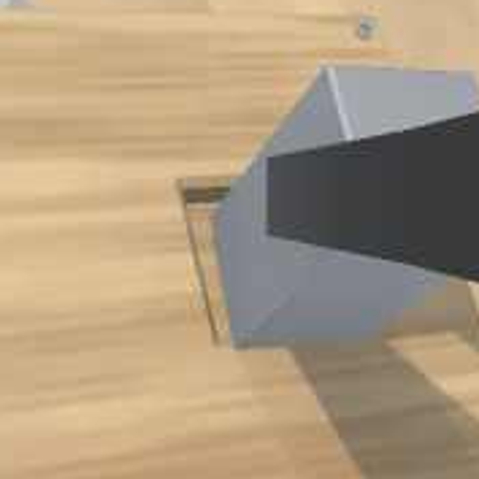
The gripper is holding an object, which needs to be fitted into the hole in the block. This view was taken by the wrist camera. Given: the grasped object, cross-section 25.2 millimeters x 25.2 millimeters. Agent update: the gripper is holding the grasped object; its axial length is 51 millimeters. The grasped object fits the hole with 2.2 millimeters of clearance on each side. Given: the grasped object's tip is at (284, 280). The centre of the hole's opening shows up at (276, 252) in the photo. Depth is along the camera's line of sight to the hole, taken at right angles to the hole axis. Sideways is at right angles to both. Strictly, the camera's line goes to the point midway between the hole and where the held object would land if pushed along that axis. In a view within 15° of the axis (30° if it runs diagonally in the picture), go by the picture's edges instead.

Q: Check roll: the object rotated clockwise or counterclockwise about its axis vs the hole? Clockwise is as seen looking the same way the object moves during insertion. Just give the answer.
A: clockwise
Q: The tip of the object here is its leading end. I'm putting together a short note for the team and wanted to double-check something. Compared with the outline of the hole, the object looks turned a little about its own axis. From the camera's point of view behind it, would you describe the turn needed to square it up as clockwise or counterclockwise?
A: Counterclockwise
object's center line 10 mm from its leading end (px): (307, 258)
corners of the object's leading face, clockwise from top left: (212, 221), (328, 220), (357, 339), (235, 346)
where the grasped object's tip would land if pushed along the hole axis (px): (284, 280)
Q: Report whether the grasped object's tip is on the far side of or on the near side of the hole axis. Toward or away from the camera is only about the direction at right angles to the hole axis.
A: near side
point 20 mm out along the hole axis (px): (322, 203)
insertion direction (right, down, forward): [-0.32, 0.46, 0.83]
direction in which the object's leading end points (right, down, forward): [-0.32, 0.46, 0.83]
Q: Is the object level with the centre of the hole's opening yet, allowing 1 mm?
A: yes
